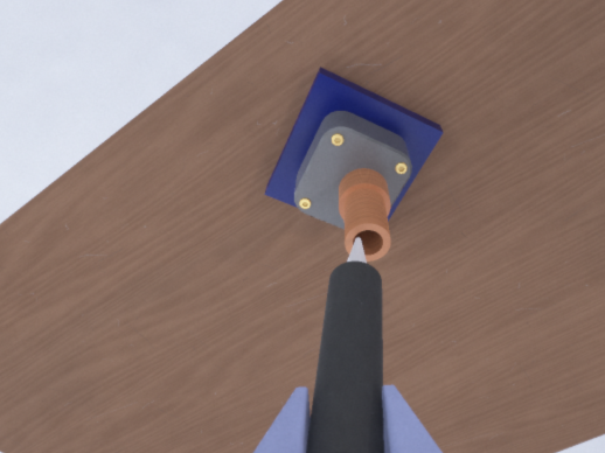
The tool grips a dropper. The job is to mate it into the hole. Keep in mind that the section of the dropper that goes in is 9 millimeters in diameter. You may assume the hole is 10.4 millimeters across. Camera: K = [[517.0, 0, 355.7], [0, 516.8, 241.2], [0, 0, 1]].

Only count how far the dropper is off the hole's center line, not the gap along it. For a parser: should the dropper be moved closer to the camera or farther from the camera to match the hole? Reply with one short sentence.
It should be moved farther from the camera.
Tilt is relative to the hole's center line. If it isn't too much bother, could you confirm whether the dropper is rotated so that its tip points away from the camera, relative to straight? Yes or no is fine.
Yes
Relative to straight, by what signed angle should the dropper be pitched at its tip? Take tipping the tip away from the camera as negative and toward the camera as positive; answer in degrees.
+3.0°
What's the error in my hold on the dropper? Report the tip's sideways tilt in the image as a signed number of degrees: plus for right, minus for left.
3.7°
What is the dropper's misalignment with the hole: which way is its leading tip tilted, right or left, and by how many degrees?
Right, 3.7 degrees
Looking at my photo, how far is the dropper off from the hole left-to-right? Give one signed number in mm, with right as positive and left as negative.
-3.1 mm
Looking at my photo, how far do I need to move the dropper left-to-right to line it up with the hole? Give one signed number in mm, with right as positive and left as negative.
+3.1 mm
